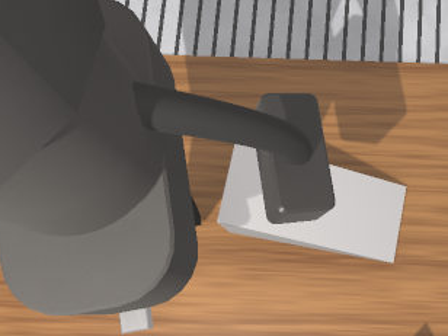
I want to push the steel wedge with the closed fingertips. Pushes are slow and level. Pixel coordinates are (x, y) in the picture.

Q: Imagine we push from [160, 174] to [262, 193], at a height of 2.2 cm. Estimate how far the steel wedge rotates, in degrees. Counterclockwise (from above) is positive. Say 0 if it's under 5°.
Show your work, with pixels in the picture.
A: In the picture, it goes mostly right.
The center of mass is at [294, 201].
The push's line passes through the center of mass.
Pushing right, through the center of mass, slides it with almost no turn.
Answer: 0
